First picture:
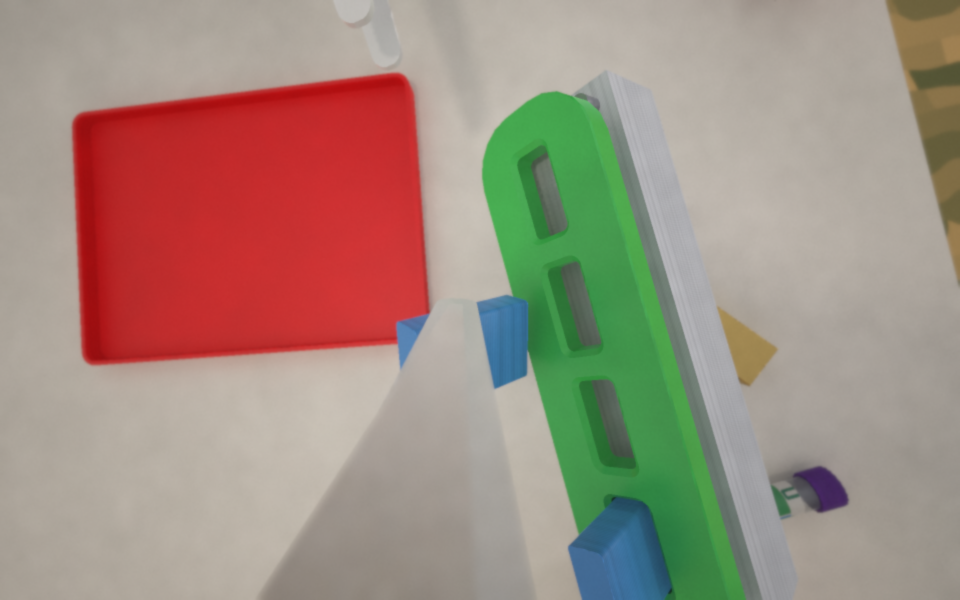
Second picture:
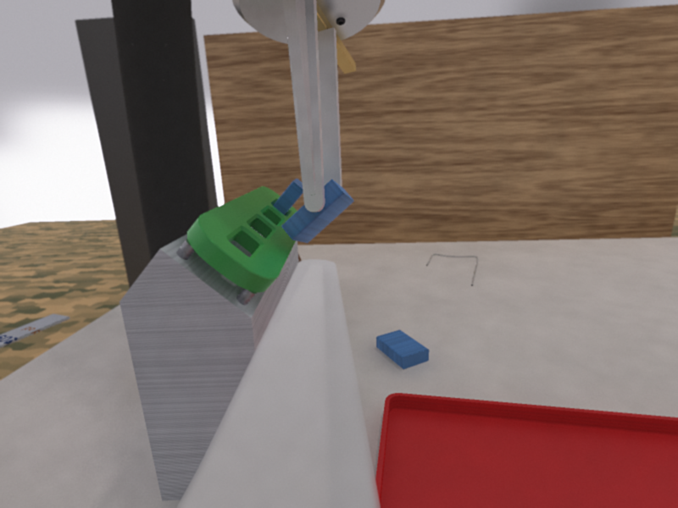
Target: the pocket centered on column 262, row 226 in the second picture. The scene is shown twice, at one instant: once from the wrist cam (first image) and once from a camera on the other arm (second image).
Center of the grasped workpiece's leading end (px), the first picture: (516, 335)
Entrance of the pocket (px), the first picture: (570, 307)
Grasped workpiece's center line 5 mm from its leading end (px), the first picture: (502, 339)
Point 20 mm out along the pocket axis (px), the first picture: (521, 322)
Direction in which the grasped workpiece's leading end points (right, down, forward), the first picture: [0.79, -0.19, 0.59]
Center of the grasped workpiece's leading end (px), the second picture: (295, 234)
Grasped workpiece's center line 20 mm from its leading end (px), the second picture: (323, 209)
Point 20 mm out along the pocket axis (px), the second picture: (286, 196)
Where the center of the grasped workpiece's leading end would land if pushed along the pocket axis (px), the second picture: (287, 243)
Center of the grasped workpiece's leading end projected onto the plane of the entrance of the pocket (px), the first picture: (530, 330)
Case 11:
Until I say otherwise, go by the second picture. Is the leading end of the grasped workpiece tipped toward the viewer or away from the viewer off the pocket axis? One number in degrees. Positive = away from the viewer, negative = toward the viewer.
0
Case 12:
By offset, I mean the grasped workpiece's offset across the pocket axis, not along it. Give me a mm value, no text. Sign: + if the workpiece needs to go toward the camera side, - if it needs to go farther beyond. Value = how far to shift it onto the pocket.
3.9
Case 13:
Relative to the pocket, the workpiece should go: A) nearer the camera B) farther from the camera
A
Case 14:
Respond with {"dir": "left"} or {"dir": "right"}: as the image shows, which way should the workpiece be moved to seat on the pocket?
{"dir": "left"}
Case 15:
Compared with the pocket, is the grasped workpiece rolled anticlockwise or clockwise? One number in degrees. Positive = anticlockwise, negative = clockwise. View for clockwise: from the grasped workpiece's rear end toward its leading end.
-24
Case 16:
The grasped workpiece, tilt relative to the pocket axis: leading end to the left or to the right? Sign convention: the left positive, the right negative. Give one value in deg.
7
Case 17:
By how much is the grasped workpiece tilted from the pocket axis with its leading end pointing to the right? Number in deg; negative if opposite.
-7
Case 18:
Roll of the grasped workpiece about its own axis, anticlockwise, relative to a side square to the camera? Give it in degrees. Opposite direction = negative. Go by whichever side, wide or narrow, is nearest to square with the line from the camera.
-19
